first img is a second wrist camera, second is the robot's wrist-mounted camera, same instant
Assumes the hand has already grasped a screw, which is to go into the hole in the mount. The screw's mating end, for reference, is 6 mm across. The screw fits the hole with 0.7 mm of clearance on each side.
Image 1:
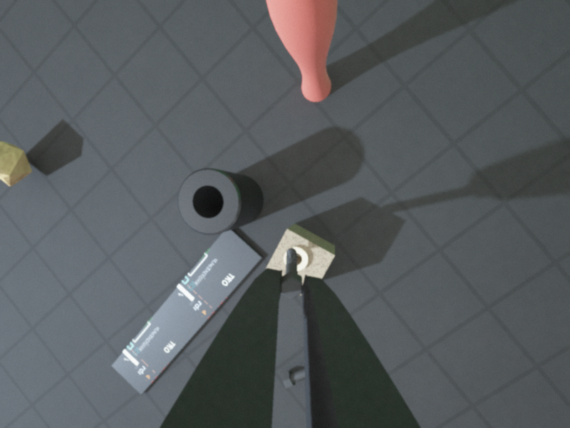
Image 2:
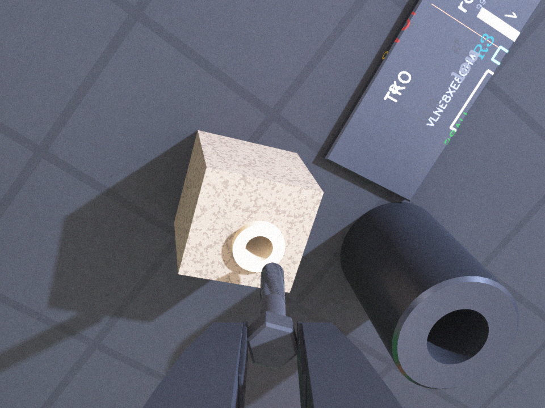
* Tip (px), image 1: (291,252)
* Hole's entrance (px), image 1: (295,259)
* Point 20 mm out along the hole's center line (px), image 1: (290,267)
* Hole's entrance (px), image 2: (259,248)
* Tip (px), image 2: (272,272)
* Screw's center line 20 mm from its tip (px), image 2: (272,304)
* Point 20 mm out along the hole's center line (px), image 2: (272,287)
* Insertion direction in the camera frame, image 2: [-0.18, -0.39, 0.91]
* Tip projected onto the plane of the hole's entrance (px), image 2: (268,262)
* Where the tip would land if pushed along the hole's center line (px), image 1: (293,250)

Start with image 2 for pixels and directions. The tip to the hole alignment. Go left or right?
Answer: Left

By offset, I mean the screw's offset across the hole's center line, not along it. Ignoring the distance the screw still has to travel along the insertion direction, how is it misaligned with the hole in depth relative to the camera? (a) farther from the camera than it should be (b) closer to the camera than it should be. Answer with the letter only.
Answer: a

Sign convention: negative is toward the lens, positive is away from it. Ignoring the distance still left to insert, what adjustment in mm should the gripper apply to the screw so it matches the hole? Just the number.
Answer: -5.0

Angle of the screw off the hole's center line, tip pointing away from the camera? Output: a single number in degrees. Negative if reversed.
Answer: 11

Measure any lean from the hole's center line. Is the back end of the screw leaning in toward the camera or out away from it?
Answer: toward
